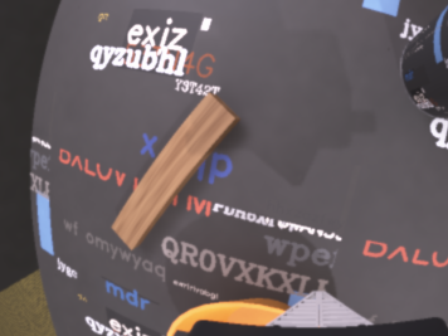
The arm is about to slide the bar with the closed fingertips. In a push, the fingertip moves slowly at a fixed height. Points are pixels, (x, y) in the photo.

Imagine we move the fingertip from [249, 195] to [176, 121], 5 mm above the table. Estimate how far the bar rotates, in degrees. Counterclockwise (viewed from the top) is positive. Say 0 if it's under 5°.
30
